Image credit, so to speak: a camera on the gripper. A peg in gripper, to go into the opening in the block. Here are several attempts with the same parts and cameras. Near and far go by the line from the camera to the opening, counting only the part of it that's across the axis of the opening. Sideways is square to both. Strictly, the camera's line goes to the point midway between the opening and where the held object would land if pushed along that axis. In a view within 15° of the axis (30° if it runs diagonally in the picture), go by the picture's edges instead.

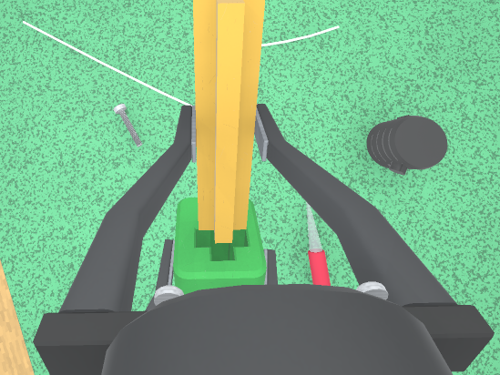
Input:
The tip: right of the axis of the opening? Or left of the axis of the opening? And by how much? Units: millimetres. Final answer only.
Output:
0.0 mm

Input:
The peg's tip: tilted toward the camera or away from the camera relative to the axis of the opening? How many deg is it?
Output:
0.0°

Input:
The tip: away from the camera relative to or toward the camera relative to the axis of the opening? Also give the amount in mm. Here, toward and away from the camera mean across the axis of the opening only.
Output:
0.0 mm

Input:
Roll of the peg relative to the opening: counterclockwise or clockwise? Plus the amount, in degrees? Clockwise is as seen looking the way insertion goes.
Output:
0.0°

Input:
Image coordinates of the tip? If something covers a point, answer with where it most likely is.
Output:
(221, 223)

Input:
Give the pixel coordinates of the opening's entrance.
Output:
(221, 236)

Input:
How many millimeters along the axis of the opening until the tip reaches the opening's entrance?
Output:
10.7 mm

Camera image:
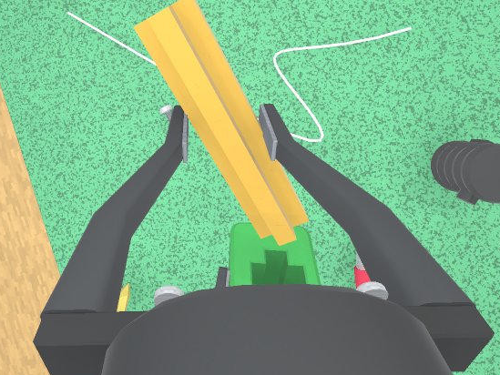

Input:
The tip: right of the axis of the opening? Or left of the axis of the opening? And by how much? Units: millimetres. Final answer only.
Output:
3.5 mm left

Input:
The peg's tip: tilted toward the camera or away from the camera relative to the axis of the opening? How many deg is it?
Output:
2.7° toward

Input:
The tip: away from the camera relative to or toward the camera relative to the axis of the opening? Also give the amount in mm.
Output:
8.2 mm away

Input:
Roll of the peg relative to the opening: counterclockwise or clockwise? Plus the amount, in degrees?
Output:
5.4° counterclockwise

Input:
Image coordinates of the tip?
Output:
(282, 223)

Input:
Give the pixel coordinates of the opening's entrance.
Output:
(278, 274)

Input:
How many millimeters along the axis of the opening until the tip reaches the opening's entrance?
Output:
33.3 mm

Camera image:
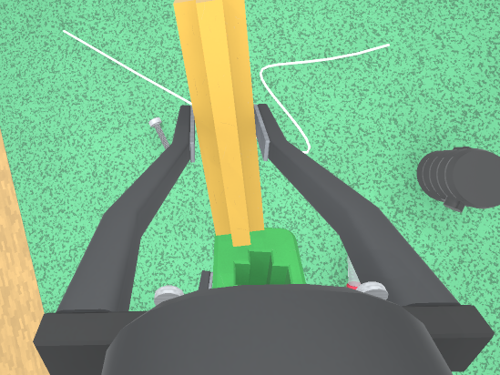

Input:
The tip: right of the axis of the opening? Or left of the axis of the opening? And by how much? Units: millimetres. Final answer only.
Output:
14.7 mm left

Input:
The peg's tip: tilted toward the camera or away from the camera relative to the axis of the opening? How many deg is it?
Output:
0.8° toward

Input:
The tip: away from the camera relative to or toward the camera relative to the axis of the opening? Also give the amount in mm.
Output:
10.7 mm away

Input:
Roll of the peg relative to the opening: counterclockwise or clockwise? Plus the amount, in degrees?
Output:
4.9° counterclockwise

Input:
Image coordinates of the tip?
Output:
(239, 226)

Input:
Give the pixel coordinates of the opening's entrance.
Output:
(262, 274)

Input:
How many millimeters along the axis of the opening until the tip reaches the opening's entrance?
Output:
21.2 mm

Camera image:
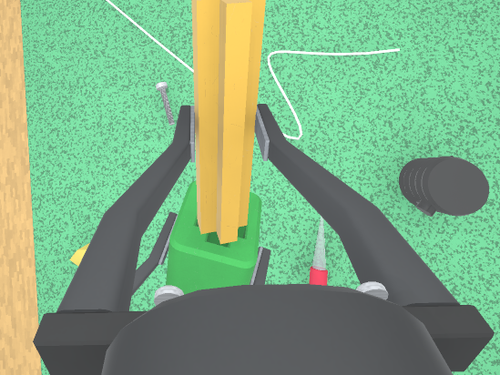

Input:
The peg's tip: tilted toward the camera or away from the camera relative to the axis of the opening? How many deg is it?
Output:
0.1° away

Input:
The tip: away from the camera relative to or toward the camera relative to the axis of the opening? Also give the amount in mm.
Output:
8.7 mm toward

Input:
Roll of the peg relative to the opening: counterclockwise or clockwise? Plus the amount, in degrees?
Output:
25.5° counterclockwise

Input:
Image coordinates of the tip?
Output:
(222, 223)

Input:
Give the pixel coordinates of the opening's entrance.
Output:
(221, 222)

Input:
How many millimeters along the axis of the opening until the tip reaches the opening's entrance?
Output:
9.6 mm

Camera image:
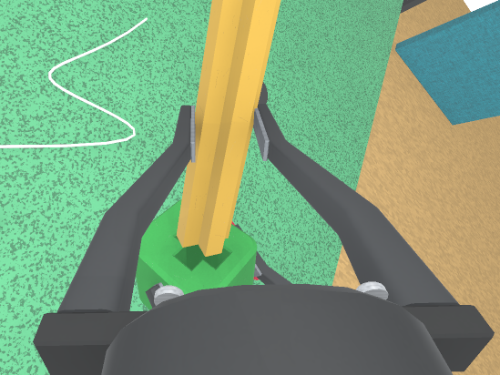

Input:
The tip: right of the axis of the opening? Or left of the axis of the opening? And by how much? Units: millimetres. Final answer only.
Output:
0.5 mm right

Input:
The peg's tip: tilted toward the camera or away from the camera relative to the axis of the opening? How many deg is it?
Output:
9.6° toward

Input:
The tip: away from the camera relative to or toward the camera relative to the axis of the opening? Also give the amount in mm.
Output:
2.0 mm toward

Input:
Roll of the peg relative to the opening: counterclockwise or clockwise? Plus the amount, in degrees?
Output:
24.5° clockwise

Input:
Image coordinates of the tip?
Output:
(202, 236)

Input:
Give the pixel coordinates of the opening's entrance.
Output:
(201, 243)

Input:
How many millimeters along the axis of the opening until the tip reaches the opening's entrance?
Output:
7.8 mm

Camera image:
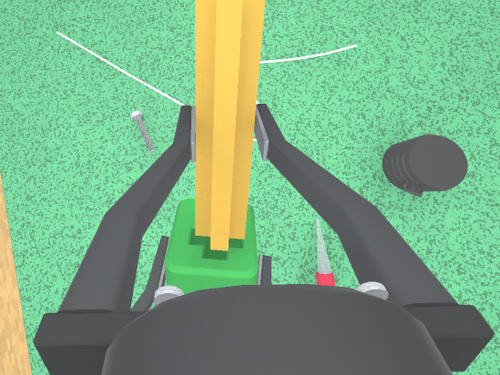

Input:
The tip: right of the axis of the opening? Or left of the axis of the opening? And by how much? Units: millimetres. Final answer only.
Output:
2.0 mm right

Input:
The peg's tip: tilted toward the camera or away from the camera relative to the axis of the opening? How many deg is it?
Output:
0.2° toward

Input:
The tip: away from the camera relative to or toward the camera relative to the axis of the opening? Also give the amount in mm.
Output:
6.2 mm toward

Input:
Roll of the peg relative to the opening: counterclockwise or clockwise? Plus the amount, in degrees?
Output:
0.3° counterclockwise

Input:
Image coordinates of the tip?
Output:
(220, 230)

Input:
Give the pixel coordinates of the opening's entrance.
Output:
(216, 236)

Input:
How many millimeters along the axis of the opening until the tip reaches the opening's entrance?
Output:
10.7 mm
